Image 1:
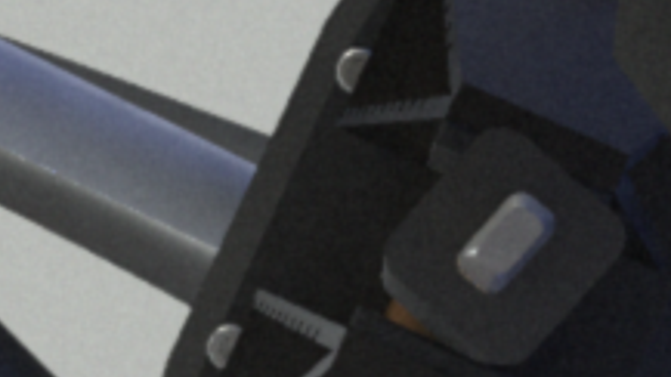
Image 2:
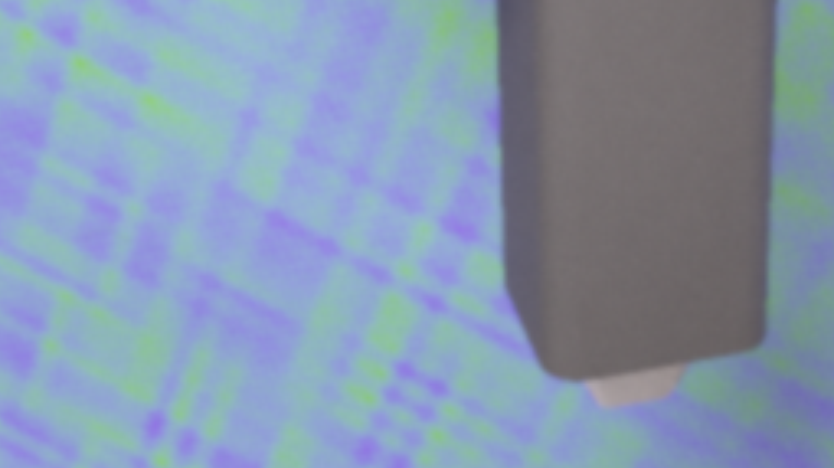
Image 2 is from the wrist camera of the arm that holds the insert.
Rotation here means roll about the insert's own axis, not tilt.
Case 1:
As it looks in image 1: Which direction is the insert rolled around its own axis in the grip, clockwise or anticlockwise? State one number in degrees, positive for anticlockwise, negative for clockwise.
-17

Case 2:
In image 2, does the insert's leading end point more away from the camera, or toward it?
Away

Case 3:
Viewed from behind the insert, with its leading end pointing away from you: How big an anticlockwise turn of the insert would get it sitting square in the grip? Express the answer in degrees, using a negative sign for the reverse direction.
-17
